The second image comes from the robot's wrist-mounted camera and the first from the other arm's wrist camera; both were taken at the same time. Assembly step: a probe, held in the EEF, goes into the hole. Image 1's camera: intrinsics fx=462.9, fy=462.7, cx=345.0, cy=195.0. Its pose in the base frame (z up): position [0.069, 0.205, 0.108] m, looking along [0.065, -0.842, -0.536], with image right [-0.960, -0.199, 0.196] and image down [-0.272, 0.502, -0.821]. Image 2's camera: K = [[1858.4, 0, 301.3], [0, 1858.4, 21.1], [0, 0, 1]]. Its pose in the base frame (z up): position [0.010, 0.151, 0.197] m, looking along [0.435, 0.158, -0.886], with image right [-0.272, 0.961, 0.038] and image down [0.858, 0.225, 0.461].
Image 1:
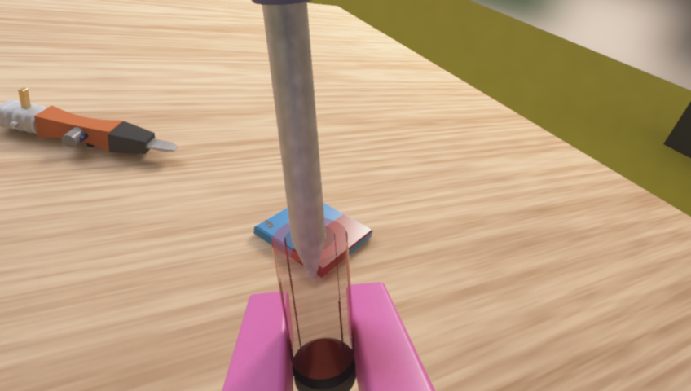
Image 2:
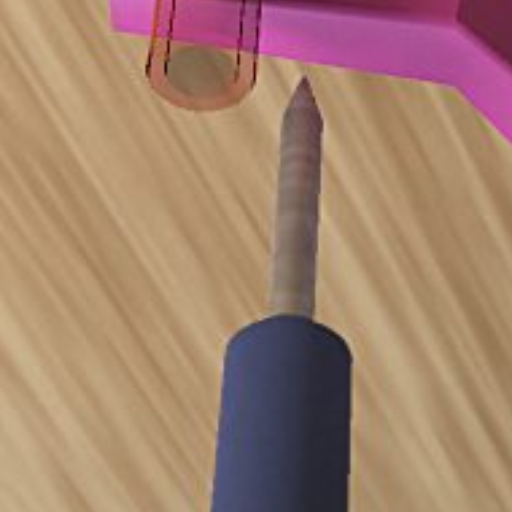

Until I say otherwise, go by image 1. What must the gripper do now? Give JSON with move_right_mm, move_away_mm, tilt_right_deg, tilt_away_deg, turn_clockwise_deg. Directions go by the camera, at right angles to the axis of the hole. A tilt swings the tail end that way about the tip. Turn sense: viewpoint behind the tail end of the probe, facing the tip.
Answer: {"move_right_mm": 0.1, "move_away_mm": 7.7, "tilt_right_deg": -1, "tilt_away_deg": 0, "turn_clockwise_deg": 0}
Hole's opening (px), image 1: (309, 237)
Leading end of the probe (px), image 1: (312, 278)
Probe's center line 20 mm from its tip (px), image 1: (290, 60)
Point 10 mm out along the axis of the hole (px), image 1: (300, 153)
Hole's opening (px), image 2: (201, 72)
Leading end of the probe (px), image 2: (304, 78)
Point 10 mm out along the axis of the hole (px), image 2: (190, 169)
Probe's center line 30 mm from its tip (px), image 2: (285, 410)
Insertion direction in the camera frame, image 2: [0.03, -0.66, 0.75]
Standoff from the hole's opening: 0.8 mm
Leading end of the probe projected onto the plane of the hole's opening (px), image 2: (304, 71)
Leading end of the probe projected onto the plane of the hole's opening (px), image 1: (313, 284)
